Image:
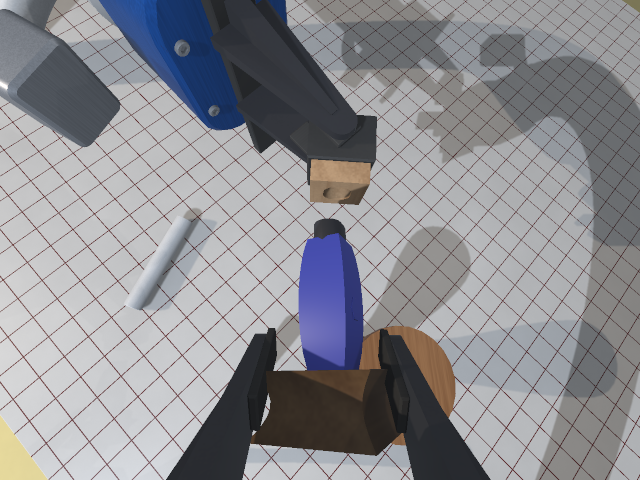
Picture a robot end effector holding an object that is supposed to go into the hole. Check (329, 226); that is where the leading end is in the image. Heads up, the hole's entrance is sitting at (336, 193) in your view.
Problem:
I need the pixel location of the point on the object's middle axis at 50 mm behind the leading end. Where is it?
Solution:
(334, 386)
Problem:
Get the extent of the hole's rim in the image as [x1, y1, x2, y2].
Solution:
[323, 187, 351, 199]
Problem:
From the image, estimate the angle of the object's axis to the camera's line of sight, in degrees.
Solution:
64°
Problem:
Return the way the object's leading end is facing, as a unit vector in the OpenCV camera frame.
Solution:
[-0.01, -0.92, 0.39]
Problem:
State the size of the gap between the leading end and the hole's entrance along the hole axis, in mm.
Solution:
13 mm
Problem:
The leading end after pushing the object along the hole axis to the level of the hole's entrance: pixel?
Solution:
(331, 190)
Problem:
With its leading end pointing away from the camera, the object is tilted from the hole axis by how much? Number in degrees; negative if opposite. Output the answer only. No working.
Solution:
12
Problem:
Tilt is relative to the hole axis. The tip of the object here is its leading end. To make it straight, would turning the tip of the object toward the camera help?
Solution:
Yes
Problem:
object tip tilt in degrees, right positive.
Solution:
-4
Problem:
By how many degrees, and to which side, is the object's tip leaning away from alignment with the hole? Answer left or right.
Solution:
4 degrees, left
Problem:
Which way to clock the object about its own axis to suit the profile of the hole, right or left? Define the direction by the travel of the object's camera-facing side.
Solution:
right
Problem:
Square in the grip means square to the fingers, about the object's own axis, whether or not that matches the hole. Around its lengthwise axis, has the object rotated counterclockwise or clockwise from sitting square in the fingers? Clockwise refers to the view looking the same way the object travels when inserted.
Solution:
counterclockwise
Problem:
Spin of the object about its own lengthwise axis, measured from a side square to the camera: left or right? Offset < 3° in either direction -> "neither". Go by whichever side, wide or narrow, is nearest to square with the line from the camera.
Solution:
left
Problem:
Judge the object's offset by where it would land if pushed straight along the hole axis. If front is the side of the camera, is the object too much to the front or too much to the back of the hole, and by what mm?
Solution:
Too much to the front, 3 mm.
